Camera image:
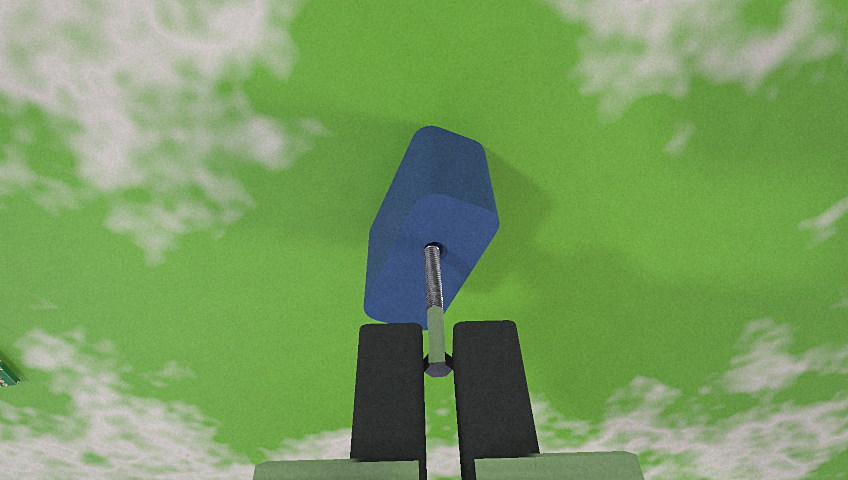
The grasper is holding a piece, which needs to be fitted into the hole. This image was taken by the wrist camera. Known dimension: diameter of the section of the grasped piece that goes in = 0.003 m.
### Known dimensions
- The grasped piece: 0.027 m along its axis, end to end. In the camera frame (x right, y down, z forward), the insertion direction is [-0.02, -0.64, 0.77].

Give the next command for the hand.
Swing the piece's rear end 8° toward the camera, pivoting on its tip. Shift the piece 2 mm away from the camera. Then slide it straight in.
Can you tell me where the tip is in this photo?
[431, 250]
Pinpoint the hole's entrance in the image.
[434, 251]
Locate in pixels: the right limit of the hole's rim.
[444, 251]
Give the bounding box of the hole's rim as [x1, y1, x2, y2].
[424, 244, 444, 259]
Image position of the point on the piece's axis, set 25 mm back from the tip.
[437, 362]
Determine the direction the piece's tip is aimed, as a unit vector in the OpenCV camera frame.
[-0.03, -0.73, 0.68]
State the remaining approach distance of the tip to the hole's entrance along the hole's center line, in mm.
1 mm
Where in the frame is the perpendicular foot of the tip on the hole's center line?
[434, 256]
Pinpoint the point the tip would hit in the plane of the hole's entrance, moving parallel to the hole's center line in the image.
[431, 245]
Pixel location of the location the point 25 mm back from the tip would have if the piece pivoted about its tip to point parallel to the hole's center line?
[437, 350]
